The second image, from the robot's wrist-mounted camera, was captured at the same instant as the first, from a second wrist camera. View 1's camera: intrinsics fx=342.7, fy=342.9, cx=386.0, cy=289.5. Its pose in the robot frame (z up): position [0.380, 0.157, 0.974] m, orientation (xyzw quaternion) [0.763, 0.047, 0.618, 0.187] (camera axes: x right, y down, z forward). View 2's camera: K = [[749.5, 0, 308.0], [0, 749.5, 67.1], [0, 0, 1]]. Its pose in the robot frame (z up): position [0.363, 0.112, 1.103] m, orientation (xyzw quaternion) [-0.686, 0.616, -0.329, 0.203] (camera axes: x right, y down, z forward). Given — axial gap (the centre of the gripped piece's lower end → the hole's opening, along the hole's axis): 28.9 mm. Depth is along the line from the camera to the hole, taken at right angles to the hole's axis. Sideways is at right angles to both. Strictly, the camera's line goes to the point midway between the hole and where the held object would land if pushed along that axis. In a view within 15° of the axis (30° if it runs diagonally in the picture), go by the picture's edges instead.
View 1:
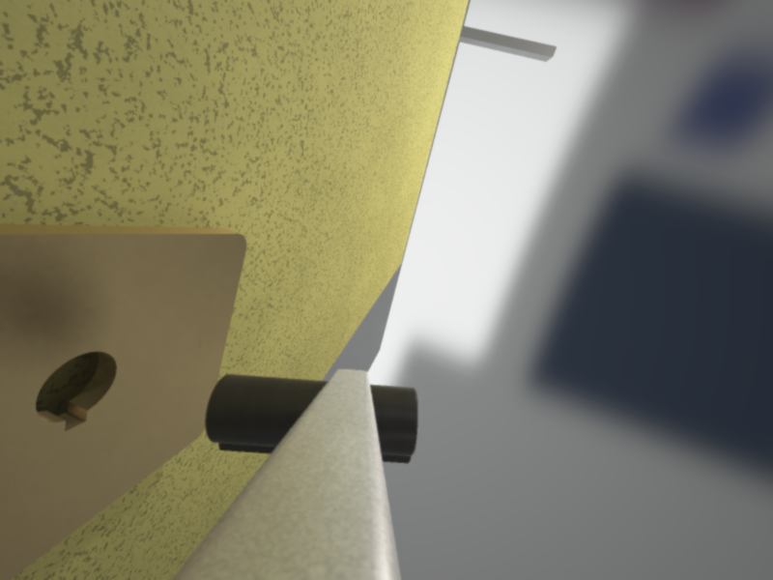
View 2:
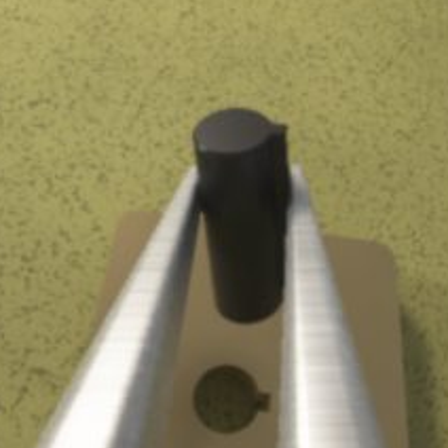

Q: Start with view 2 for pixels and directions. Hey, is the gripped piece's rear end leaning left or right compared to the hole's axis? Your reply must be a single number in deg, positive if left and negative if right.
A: 16

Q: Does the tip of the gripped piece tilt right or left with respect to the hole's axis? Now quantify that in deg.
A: 16° right

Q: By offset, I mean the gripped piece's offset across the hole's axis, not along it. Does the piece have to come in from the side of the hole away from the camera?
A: Yes

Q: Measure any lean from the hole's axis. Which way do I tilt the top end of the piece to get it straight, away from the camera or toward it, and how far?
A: Toward the camera, 11 degrees

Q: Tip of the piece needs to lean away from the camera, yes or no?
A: Yes
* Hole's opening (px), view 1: [80, 386]
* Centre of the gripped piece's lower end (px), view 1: [220, 407]
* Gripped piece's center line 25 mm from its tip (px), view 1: [313, 413]
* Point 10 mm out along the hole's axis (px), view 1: [112, 402]
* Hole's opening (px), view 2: [226, 398]
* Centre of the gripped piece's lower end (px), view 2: [249, 297]
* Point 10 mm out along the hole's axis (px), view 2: [231, 383]
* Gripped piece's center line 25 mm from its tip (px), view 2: [241, 223]
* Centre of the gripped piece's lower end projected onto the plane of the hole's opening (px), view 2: [233, 346]
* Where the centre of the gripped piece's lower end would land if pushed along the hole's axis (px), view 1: [134, 366]

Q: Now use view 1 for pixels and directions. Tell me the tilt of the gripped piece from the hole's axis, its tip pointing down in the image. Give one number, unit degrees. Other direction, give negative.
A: 19

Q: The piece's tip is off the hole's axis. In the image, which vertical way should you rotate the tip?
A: Up
